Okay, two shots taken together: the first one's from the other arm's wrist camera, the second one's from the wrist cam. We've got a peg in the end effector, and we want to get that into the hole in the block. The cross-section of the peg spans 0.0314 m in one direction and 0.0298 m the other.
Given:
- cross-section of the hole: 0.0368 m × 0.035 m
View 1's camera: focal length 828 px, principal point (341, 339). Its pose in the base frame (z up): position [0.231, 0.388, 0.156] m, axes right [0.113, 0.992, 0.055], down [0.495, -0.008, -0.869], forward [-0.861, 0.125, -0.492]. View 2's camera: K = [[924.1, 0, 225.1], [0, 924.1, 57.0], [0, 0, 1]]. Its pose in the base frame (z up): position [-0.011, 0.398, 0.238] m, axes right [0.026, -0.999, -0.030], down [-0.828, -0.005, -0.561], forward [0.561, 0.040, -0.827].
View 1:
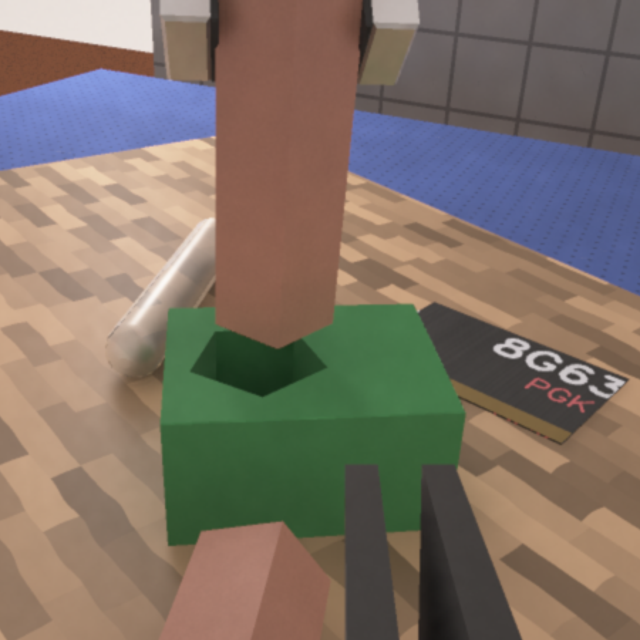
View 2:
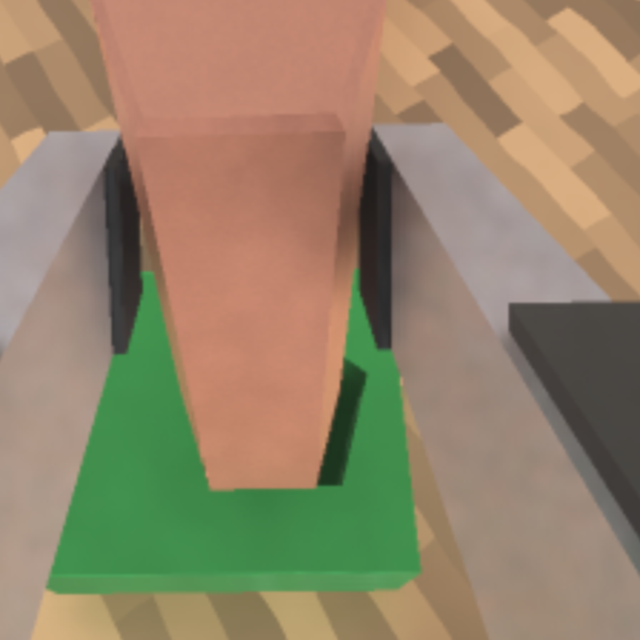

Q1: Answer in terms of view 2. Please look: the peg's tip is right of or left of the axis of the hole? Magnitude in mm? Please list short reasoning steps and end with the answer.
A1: Tip at (260, 417), hole at (281, 403)
Gap along the axis ≈ 10.1 mm
Pushed straight in, it lands at (260, 429)
Its miss has a component of 21.0 px left
Scale that way ≈ 4.88 px/mm
Offset = 21.0 / 4.88 = 4.3 mm
Final answer: Left, 4.3 mm

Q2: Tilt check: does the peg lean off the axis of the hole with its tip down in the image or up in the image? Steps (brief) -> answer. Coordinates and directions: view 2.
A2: Tip at (260, 417)
50 mm back along its center line: (254, 304)
If it were straight, that would be at (261, 337)
The difference has a component of 34.6 px up in the image
At about 6.51 px/mm, that's 34.6 / 6.51 = 5.3 mm
Its top leans asin(5.3 / 50) = 6° that way, so its tip points down in the image
Final answer: Down

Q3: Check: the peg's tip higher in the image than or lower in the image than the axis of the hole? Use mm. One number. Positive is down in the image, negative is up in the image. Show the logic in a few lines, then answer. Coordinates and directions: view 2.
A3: Tip at (260, 417), hole at (281, 403)
Gap along the axis ≈ 10.1 mm
Pushed straight in, it lands at (260, 429)
Its miss has a component of 25.4 px down in the image
Scale that way ≈ 5.1 px/mm
Offset = 25.4 / 5.1 = 5.0 mm
Final answer: 5.0

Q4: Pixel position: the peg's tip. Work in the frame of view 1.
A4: (273, 316)

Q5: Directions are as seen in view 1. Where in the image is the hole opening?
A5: (258, 358)

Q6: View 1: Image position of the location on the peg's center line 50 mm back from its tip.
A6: (281, 142)

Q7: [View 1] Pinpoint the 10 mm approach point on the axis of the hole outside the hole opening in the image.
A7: (258, 326)

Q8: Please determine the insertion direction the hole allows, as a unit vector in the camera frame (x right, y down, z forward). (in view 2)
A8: [0.03, 0.56, 0.83]

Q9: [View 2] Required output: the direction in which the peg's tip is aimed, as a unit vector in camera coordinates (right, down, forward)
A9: [0.05, 0.65, 0.76]

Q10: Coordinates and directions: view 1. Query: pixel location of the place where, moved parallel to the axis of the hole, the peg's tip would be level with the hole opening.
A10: (272, 348)

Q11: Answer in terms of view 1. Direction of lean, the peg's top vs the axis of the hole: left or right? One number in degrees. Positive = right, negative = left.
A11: 2

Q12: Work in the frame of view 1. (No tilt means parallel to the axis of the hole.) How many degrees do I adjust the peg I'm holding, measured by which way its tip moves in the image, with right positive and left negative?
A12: 2°
